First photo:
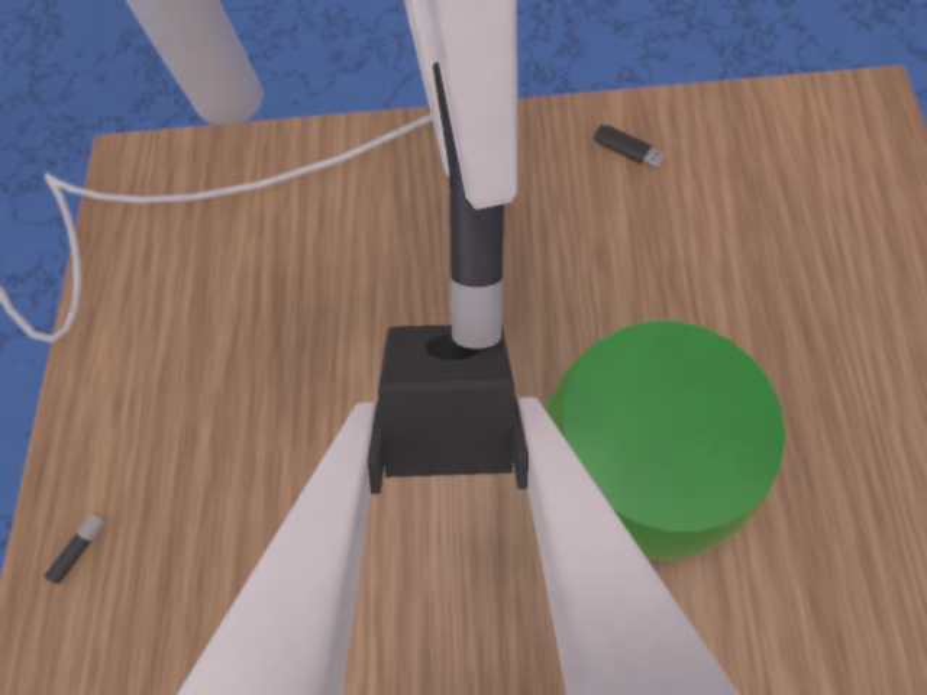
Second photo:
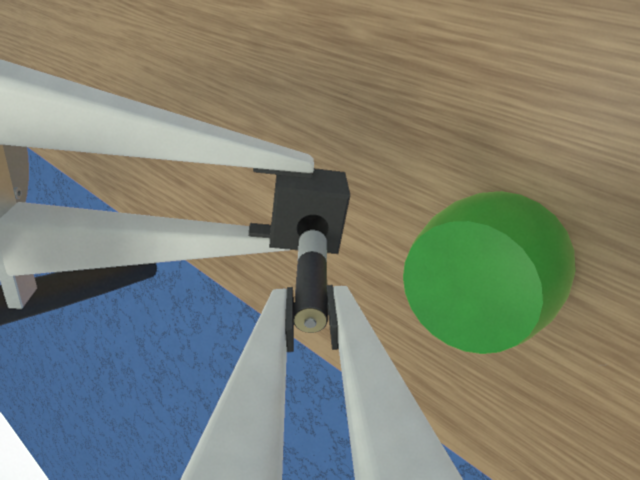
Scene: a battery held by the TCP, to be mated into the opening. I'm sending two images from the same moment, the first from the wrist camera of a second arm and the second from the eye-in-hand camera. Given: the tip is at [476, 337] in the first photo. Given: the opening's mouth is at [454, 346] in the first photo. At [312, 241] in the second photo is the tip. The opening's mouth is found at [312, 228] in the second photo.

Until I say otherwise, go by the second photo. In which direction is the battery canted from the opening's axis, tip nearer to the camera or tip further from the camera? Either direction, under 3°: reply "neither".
neither
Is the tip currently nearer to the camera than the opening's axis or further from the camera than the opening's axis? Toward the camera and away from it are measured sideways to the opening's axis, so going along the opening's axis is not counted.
Further
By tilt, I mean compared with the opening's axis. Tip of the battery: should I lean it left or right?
Left.
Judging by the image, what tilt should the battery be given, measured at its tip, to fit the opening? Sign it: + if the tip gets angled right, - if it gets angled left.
-3°
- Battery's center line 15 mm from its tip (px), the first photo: [476, 273]
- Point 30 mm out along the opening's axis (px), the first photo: [450, 208]
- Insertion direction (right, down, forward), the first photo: [0.01, 0.89, 0.47]
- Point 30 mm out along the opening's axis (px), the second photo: [315, 276]
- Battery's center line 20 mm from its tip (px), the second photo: [311, 272]
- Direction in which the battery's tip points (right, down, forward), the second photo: [0.00, -0.53, 0.85]
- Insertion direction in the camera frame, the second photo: [-0.05, -0.53, 0.84]
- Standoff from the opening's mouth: 2 mm
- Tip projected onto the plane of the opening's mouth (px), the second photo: [312, 239]
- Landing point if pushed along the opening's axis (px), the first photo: [476, 344]
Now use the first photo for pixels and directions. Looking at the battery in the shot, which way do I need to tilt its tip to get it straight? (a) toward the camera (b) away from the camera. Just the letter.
a
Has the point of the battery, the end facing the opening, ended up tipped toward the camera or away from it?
Away from it
